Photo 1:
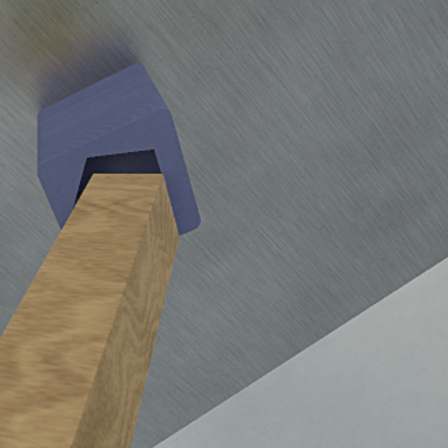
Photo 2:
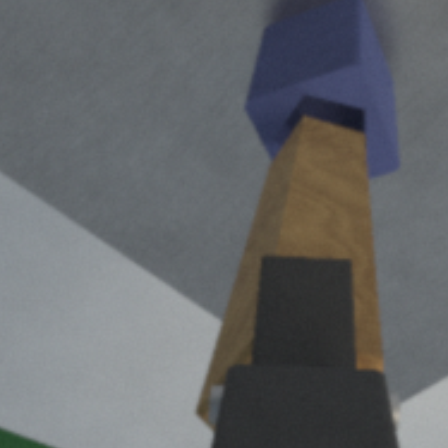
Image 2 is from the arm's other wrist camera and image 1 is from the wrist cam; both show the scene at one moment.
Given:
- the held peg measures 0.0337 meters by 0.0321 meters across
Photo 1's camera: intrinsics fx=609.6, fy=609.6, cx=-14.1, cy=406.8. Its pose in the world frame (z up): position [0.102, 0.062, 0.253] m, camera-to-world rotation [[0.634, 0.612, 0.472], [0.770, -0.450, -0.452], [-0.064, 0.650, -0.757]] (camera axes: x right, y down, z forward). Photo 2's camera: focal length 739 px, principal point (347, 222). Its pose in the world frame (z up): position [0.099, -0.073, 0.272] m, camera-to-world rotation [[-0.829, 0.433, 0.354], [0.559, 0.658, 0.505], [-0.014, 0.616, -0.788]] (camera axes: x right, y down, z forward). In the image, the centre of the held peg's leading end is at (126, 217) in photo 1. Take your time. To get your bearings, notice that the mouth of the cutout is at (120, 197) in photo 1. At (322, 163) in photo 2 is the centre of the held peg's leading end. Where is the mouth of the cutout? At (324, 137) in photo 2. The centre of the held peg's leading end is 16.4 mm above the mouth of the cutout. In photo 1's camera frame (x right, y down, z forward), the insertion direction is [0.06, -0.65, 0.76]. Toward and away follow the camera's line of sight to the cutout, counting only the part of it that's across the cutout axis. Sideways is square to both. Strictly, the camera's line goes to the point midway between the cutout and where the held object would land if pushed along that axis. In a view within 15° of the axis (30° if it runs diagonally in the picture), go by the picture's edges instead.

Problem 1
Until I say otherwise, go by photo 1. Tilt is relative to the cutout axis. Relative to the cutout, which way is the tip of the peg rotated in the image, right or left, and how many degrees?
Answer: Right, 14 degrees

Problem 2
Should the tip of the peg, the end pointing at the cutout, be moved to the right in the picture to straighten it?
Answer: No

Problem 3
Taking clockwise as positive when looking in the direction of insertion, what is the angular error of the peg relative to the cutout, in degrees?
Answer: 2°
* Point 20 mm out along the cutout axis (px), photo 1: (126, 222)
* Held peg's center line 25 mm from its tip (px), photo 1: (112, 252)
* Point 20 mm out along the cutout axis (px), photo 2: (321, 168)
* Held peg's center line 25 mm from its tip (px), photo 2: (319, 189)
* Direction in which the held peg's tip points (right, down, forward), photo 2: [0.00, -0.39, 0.92]
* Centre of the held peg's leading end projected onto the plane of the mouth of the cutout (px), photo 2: (324, 138)
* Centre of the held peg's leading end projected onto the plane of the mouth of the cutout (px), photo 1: (121, 197)
